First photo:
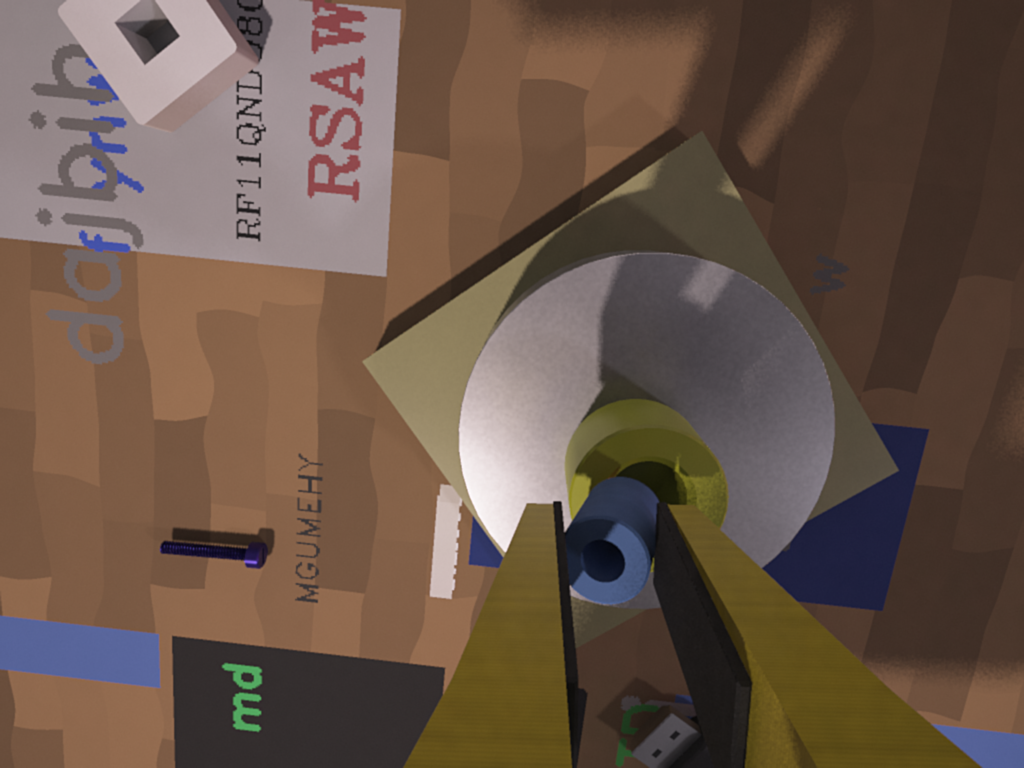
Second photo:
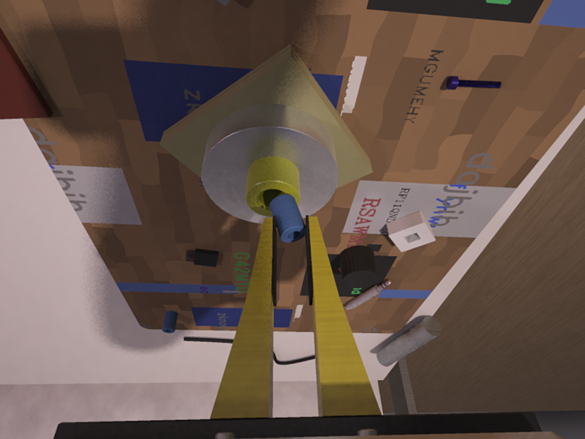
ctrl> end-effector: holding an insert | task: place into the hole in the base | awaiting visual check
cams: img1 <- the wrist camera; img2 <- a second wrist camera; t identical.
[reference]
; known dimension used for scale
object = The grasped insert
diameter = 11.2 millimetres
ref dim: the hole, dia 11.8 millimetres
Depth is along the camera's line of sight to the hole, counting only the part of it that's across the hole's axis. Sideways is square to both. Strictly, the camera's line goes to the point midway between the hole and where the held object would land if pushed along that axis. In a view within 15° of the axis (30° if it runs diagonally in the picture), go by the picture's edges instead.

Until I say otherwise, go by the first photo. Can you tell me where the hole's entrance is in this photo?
(648, 501)
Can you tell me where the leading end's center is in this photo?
(622, 514)
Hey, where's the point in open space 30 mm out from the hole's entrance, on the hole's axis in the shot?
(698, 620)
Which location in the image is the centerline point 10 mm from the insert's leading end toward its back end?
(611, 540)
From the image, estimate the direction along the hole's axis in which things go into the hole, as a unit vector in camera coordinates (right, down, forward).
[0.05, -0.22, 0.97]
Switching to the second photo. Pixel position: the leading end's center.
(282, 203)
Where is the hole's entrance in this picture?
(272, 200)
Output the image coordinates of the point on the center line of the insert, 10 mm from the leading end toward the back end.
(289, 221)
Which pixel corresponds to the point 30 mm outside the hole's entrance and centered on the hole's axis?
(272, 259)
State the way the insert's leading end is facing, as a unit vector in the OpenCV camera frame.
[-0.29, -0.78, 0.55]
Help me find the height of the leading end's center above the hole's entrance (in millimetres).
3
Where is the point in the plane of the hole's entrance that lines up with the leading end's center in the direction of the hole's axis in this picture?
(282, 198)
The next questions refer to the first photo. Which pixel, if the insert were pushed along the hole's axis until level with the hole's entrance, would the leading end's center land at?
(620, 507)
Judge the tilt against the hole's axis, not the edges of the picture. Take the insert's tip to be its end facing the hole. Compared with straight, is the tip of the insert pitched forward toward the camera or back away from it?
The tip is pitched back away from the camera.
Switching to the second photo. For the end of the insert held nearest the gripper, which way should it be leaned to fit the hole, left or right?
left
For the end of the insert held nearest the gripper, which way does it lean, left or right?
right
